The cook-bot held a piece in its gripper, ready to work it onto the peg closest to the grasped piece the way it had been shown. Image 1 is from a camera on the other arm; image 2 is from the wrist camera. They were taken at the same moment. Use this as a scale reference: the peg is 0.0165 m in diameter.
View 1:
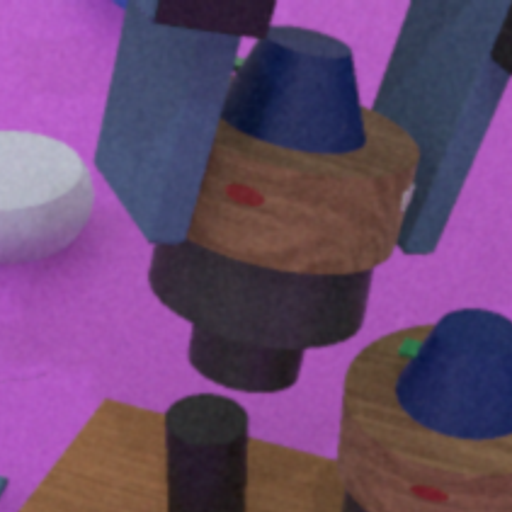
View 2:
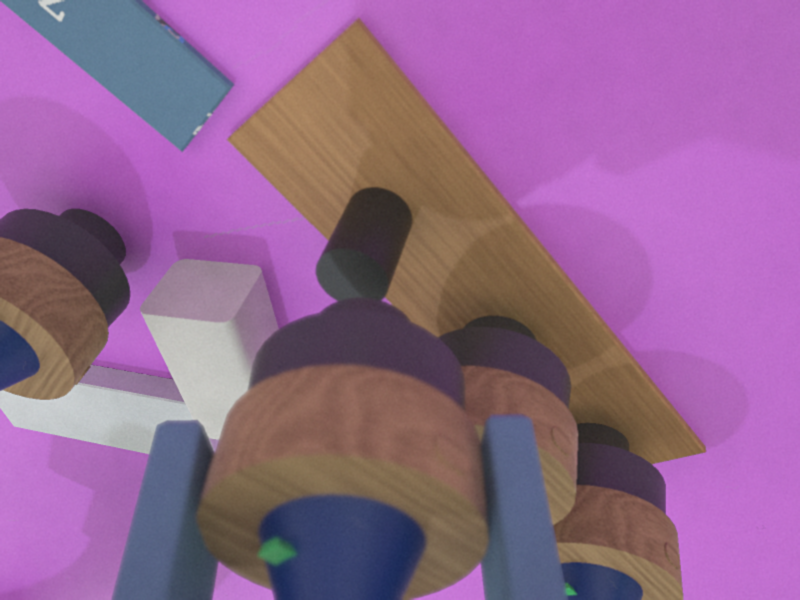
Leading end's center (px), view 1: (243, 364)
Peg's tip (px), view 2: (351, 279)
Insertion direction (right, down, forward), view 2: [0.24, -0.67, 0.70]
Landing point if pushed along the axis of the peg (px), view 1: (242, 420)
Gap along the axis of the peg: 12.9 mm
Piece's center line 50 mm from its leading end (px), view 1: (298, 87)
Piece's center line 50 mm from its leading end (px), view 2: (338, 576)
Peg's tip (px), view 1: (206, 418)
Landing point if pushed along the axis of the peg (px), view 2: (379, 294)
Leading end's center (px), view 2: (363, 336)
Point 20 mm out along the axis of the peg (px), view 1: (206, 330)
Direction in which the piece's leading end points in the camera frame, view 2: [0.04, -0.66, 0.75]

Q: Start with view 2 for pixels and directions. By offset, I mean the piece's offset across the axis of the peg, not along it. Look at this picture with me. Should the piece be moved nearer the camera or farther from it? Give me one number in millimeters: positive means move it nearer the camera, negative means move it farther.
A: +1.2 mm

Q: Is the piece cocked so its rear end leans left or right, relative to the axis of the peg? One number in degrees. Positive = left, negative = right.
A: -10

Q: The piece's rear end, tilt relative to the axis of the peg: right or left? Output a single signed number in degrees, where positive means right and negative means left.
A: 10
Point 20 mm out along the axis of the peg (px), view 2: (322, 344)

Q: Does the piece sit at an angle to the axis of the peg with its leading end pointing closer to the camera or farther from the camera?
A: Farther

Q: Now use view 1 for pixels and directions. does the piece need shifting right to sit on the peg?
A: no

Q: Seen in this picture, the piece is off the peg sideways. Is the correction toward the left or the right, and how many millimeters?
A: Toward the left, 7.0 mm
